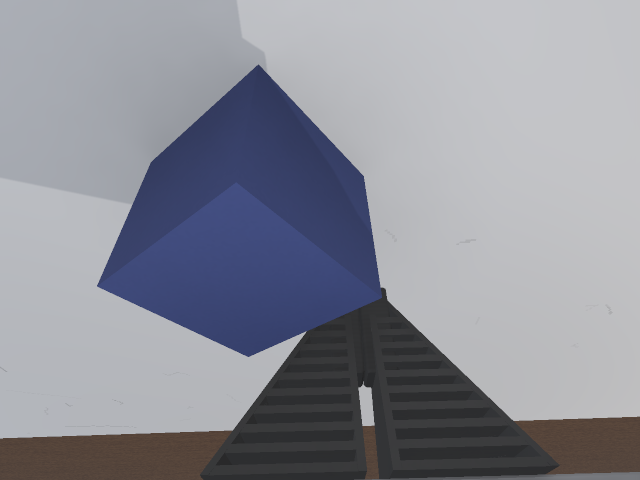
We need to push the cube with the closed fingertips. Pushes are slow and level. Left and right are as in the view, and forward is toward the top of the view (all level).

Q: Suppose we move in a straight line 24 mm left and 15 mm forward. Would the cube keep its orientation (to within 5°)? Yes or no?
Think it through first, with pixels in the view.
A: The push goes from (356, 297) to (260, 264).
In the view, it goes mostly left.
The center of mass is at (253, 221). Projected to the push's height, it's at (253, 215).
The push's line passes below the center of mass.
Pushing left, below the center of mass, turns it clockwise.
Answer: No
